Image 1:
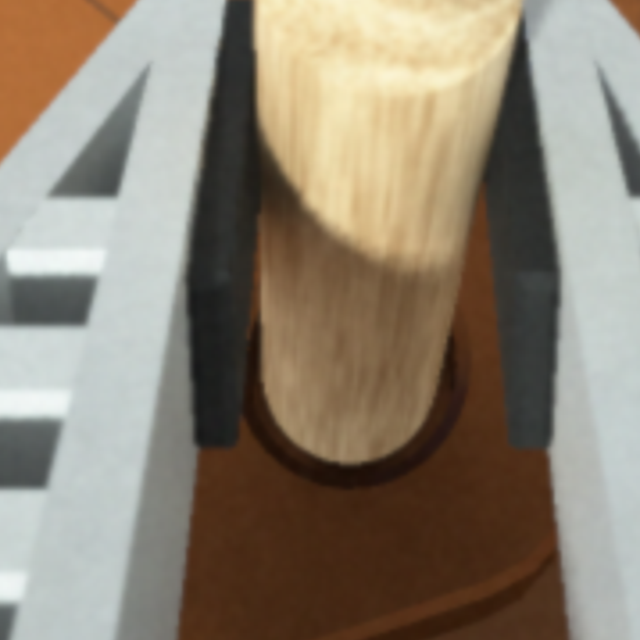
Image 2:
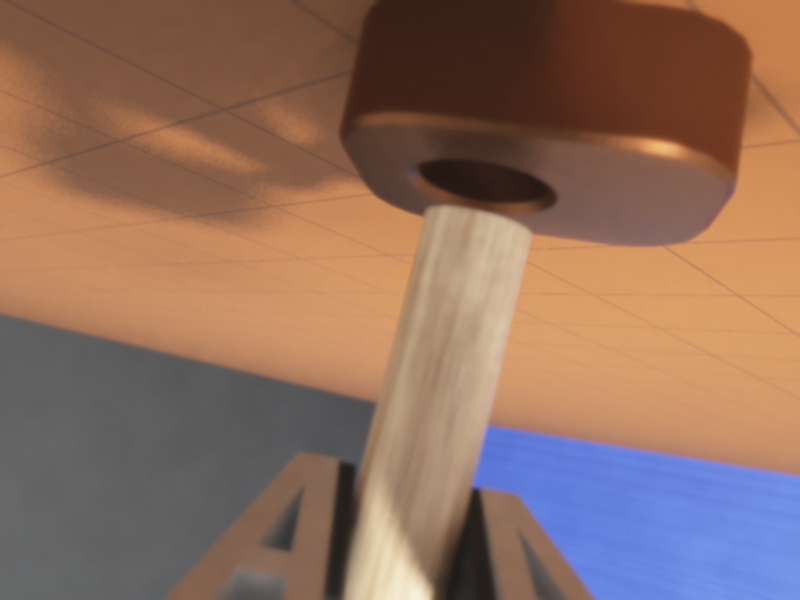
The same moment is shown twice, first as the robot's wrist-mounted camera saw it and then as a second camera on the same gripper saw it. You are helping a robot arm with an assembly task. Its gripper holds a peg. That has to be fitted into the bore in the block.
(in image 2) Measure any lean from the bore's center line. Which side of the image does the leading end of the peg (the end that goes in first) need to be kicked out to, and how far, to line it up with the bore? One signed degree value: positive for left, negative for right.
3°

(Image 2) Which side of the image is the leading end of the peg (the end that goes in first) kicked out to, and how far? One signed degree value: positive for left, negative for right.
-3°

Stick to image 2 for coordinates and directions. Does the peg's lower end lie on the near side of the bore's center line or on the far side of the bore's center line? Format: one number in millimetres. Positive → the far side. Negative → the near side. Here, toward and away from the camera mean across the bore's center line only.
-1.9

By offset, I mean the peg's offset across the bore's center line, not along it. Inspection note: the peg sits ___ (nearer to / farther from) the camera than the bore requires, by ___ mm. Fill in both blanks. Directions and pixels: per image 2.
Nearer to, 1.9 mm

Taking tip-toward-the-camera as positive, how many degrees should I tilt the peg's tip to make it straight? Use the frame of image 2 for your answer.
-4 degrees
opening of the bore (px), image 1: (351, 355)
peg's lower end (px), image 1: (350, 368)
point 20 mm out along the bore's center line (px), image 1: (347, 266)
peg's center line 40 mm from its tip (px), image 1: (378, 84)
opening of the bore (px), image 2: (481, 188)
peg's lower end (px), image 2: (478, 223)
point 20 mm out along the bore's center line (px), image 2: (448, 367)
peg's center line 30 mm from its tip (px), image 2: (410, 502)
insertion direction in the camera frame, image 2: [0.19, -0.97, 0.17]
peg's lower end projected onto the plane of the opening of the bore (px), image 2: (485, 183)
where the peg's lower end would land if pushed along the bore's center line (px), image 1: (351, 385)

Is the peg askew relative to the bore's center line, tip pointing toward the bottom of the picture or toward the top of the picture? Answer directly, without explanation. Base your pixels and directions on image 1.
down

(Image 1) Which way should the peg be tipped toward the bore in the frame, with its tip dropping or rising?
rising
